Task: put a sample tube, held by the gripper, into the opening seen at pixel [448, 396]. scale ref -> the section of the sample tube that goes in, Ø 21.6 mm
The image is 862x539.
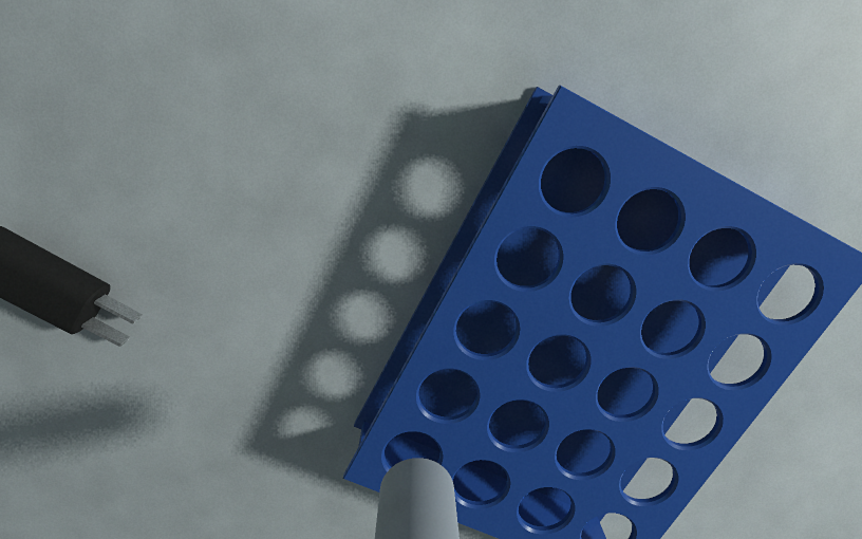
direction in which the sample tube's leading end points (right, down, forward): [-0.03, -0.16, 0.99]
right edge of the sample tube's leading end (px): [450, 487]
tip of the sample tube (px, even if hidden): [417, 488]
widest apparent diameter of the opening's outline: 59 px
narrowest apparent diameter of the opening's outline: 51 px
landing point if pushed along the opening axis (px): [418, 394]
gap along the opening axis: 45 mm
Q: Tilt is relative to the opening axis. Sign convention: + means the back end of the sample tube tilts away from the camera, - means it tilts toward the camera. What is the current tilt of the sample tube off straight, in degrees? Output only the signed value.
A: -6
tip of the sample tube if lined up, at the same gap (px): [456, 491]
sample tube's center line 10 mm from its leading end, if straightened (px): [416, 518]
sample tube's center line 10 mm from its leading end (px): [417, 515]
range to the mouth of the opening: 19.3 cm
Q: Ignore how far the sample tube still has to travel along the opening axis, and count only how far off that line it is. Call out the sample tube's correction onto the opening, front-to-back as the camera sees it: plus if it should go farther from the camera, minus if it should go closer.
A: +2 mm
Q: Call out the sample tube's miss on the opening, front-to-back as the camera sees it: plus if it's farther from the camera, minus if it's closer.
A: -2 mm
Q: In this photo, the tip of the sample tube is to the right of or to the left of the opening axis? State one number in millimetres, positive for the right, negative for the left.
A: -11
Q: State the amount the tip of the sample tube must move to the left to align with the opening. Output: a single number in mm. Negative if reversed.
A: -11
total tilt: 6 degrees
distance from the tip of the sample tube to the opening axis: 12 mm
